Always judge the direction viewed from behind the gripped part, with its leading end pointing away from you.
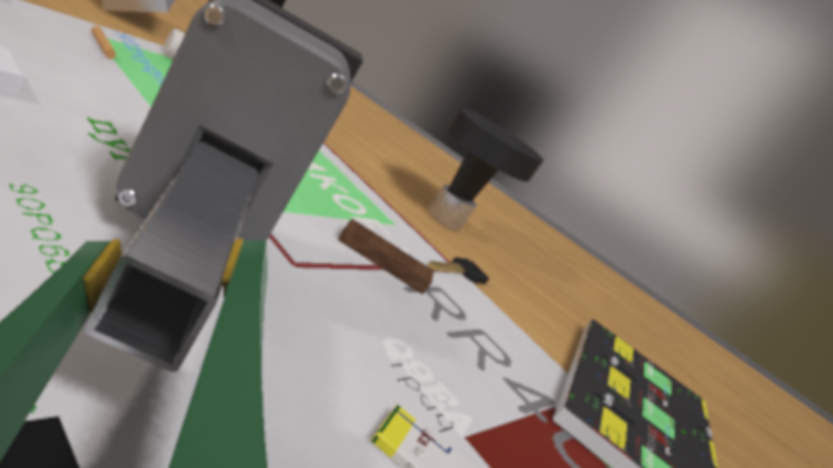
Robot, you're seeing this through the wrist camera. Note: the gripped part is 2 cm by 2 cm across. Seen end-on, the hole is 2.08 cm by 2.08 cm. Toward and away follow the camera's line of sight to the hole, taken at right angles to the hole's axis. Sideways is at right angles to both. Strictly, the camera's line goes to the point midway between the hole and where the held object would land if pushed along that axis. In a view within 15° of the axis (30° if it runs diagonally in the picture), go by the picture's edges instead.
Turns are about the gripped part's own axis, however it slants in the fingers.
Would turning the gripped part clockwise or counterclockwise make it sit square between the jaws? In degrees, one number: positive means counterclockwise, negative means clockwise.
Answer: 29
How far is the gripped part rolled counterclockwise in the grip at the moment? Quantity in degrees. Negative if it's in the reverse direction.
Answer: -29
